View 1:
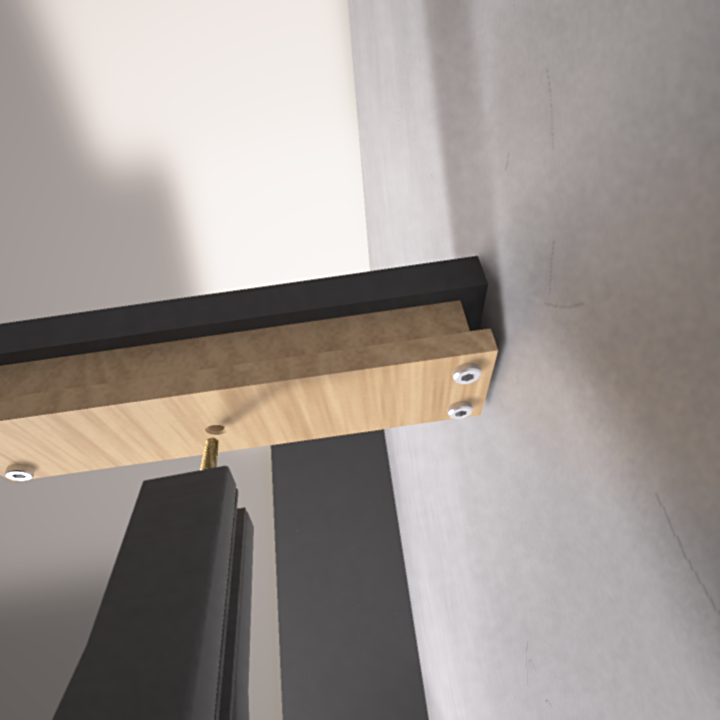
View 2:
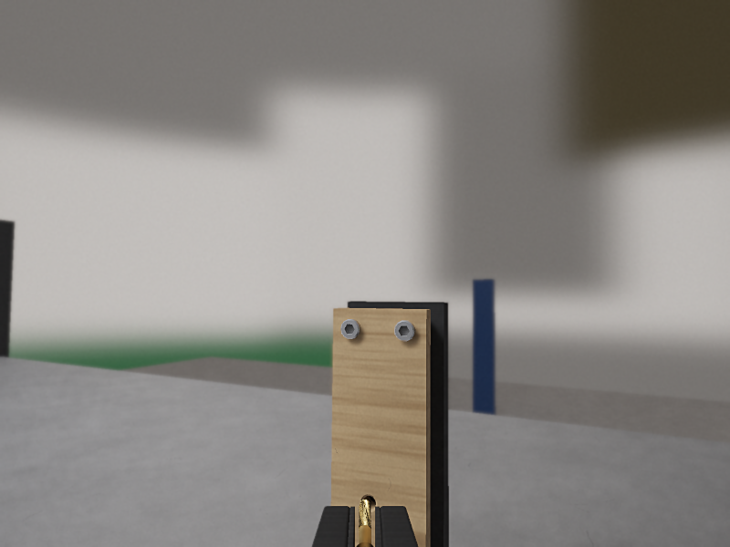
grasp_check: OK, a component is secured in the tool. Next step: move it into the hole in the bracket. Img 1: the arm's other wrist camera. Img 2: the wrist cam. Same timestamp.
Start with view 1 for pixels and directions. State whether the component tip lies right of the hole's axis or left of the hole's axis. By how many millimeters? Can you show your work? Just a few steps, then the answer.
Tip at [212, 442], hole at [216, 429]
Gap along the axis ≈ 2.7 mm
Pushed straight in, it lands at [213, 430]
Its miss has a component of 2.9 px left
Scale that way ≈ 4.9 px/mm
Offset = 2.9 / 4.9 = 0.6 mm
Answer: left, 0.6 mm

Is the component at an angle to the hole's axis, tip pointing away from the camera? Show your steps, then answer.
If it were straight, the component would be seen about 64° from end-on
It's seen about 45° from end-on
Its back end leans 64 - 45 = 19° toward the camera, so its tip points away from the camera
Answer: yes
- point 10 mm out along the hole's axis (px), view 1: [213, 474]
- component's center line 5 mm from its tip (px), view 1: [209, 459]
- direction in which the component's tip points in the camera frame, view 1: [-0.13, -0.58, 0.81]
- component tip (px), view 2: [364, 504]
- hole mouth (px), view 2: [368, 503]
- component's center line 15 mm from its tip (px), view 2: [364, 537]
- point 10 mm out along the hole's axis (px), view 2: [355, 520]
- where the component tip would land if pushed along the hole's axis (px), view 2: [368, 500]

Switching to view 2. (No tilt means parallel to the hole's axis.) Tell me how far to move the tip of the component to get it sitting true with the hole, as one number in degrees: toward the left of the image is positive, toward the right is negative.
-20°

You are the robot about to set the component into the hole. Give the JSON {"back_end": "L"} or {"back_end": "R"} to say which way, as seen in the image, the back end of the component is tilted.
{"back_end": "R"}
